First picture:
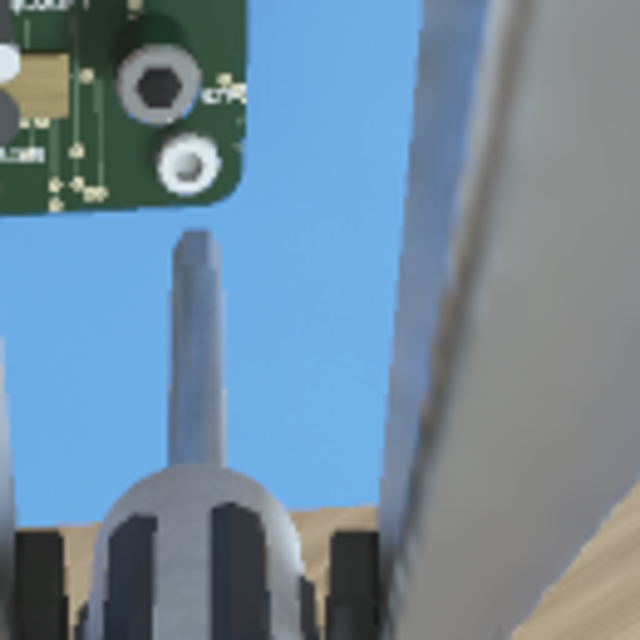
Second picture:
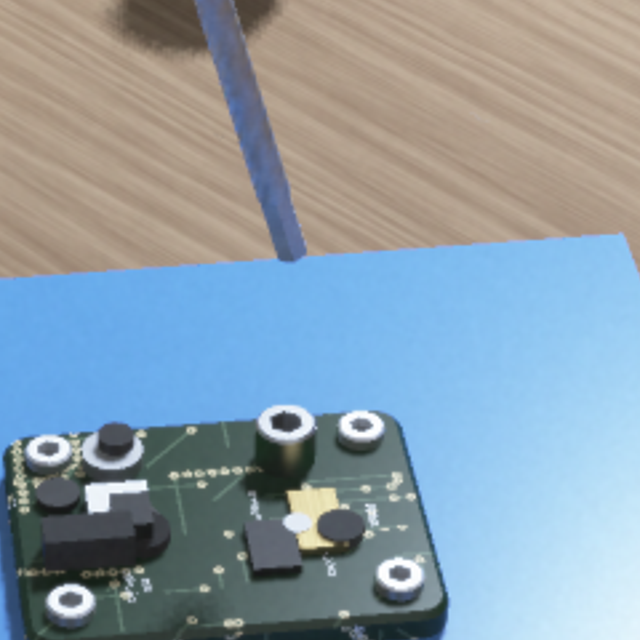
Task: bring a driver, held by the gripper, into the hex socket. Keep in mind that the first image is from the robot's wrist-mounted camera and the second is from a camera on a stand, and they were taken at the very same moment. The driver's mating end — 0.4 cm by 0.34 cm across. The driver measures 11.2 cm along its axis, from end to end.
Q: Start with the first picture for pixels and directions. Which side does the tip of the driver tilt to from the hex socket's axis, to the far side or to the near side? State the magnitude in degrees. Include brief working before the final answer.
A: If it were straight, the driver would be seen about 32° from end-on
It's seen about 17° from end-on
Its tail end leans 32 - 17 = 15° to the near side, so its tip points to the far side
Answer: far side, 15°

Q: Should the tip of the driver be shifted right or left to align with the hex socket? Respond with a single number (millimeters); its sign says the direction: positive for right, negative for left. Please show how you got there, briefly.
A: Tip at (196, 250), hex socket at (158, 87)
Gap along the axis ≈ 25.4 mm
Pushed straight in, it lands at (159, 88)
Its miss has a component of 0.2 px right
Scale that way ≈ 11.62 px/mm
Offset = 0.2 / 11.62 = 0.0 mm
Answer: 0.0

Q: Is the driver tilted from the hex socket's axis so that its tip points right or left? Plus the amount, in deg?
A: right, 4°

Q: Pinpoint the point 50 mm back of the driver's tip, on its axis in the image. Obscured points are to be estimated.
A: (196, 485)

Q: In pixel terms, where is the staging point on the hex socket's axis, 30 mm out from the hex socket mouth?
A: (203, 281)

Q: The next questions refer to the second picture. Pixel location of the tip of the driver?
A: (292, 252)

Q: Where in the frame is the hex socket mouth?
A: (286, 421)

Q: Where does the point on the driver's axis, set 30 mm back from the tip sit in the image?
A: (234, 67)

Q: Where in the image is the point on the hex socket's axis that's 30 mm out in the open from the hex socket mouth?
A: (292, 220)

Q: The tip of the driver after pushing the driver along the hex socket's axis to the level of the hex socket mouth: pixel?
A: (286, 421)
